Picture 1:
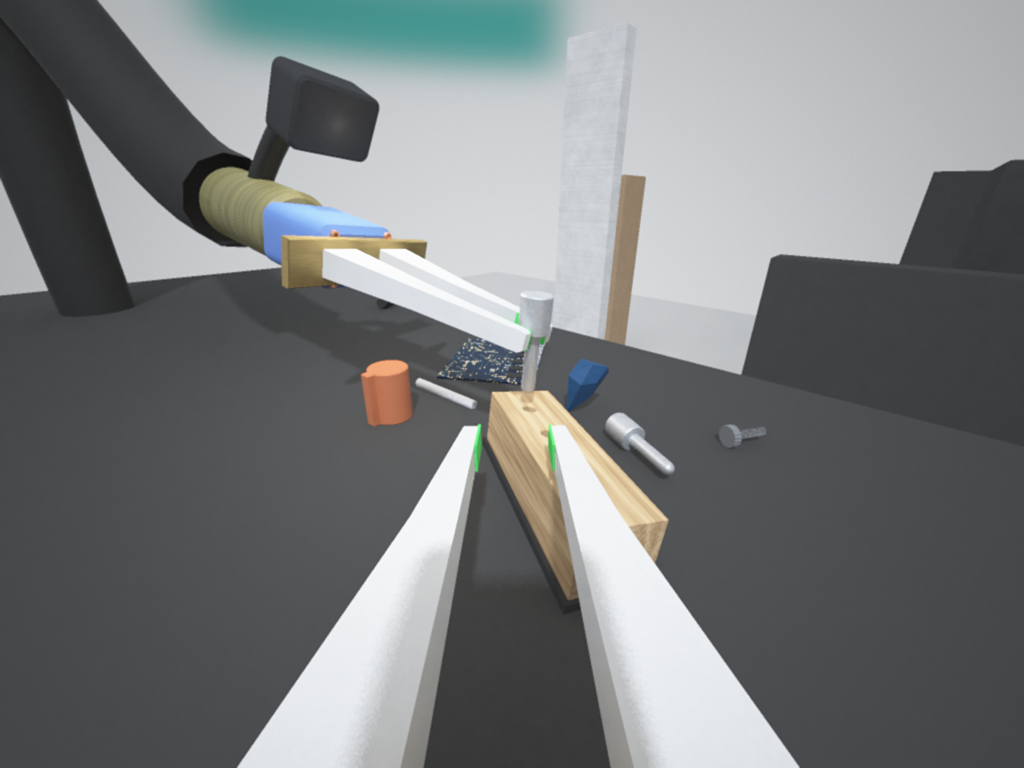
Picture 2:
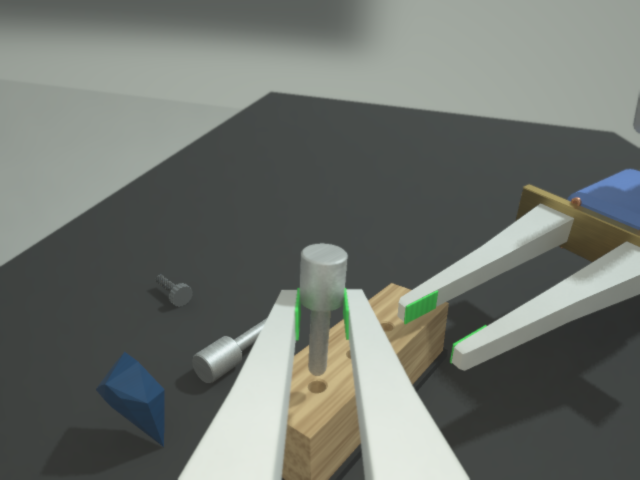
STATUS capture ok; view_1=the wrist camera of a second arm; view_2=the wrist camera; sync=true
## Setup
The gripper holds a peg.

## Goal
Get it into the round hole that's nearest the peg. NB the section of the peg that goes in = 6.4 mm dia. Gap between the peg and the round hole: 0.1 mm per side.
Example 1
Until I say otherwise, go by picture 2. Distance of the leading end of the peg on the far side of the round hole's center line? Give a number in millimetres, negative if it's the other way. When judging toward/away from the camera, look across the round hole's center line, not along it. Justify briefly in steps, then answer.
Picture 2: tip at [316, 373], round hole at [316, 385]
Picture 1: tip at [527, 392], round hole at [529, 408]
Let g be the gap along the axis, d the offset away from picture 2's camera, and s the offset to the right in picture 2
s ≈ 0.1 mm
In picture 2 it looks 4.0 mm out along the axis: 0.75 g + 0.66 d = 4.0
In picture 1 it looks 7.2 mm out along the axis: 0.9 g - 0.19 d - 0.38 s = 7.2
Solving: g = 7.5 mm, d = -2.5 mm
So: -2.5
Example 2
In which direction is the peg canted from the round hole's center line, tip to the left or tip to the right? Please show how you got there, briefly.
Tip at [316, 373]
30 mm back along its center line: [321, 298]
If it were straight, that would be at [316, 298]
The difference has a component of 5.3 px to the right
At about 3.15 px/mm, that's 5.3 / 3.15 = 1.7 mm
Its tail end leans asin(1.7 / 30) = 3° that way, so its tip points to the left
So: Left
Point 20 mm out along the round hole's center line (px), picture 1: [535, 369]
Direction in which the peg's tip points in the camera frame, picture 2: [-0.05, 0.91, 0.41]
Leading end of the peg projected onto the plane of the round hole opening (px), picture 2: [317, 390]
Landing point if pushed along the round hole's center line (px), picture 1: [525, 407]
